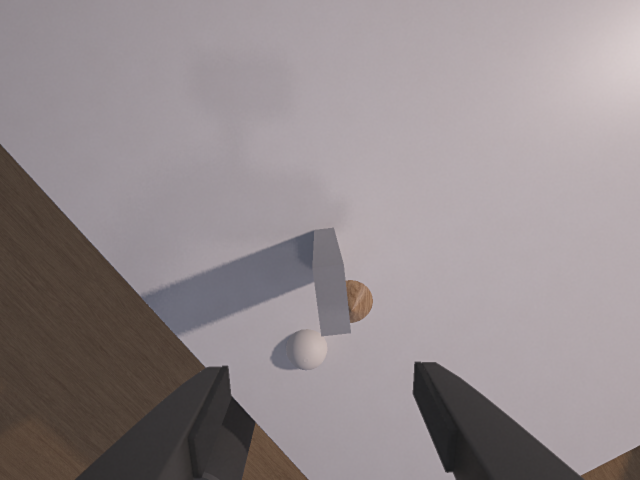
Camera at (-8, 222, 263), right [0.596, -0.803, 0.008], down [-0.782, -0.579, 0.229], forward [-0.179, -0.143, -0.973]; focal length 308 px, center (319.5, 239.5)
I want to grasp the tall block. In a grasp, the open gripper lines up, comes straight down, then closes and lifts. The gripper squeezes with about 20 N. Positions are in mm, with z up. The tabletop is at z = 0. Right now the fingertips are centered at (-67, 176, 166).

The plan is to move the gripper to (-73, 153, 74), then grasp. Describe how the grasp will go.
It's held firmly, and lifts cleanly.

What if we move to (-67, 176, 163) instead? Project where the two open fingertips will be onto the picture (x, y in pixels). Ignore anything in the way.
(232, 376) and (411, 373)

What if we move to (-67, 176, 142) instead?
(245, 344) and (396, 341)
